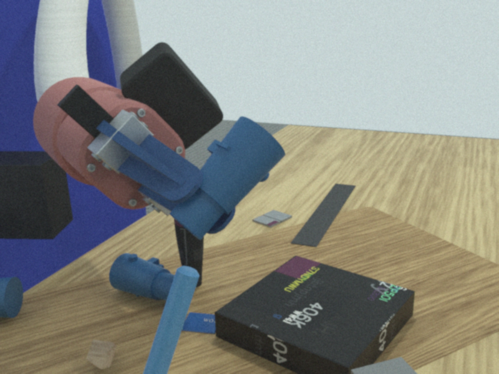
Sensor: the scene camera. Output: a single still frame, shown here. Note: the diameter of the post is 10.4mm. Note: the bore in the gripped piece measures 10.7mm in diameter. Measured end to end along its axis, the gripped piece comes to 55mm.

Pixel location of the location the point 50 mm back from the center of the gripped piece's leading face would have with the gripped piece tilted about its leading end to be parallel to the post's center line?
[218, 121]
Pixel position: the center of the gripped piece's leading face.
[184, 227]
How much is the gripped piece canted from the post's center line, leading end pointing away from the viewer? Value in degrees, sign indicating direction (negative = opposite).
-13.2
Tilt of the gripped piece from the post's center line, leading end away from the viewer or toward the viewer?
toward
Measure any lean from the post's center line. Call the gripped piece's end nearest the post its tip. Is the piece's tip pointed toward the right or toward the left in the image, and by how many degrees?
Toward the left, 22.5°
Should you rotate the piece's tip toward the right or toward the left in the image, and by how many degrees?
Toward the right, 22.5°
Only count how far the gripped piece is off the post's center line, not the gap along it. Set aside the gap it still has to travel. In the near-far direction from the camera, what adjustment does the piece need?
Move it nearer the camera.
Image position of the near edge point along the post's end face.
[188, 271]
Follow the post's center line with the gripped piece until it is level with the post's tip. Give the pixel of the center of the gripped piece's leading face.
[174, 258]
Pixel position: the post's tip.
[189, 269]
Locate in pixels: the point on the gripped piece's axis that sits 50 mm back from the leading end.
[254, 145]
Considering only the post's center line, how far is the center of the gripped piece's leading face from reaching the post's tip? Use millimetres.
15 mm
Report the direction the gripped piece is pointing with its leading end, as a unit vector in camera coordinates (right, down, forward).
[-0.64, 0.76, -0.16]
